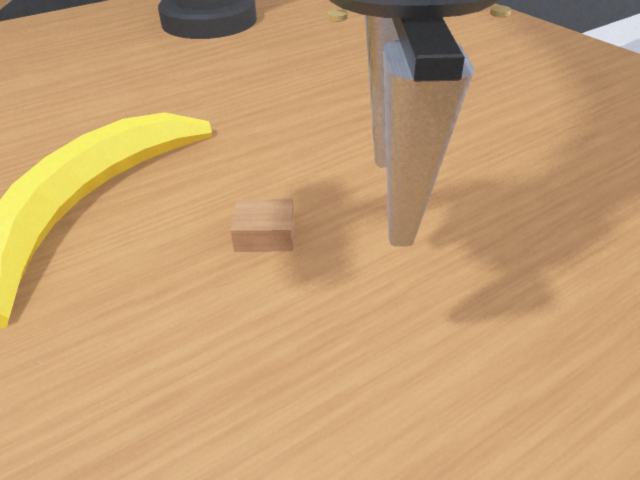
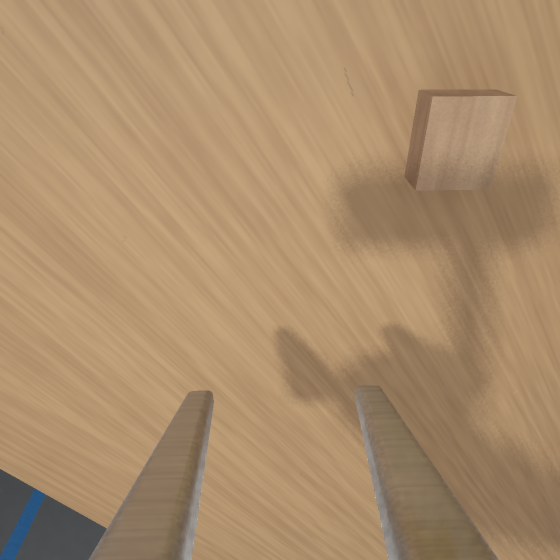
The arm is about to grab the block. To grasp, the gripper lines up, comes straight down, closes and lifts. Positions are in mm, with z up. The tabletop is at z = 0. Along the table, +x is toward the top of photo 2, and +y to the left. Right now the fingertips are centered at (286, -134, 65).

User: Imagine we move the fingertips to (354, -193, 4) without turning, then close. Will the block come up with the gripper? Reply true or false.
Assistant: true
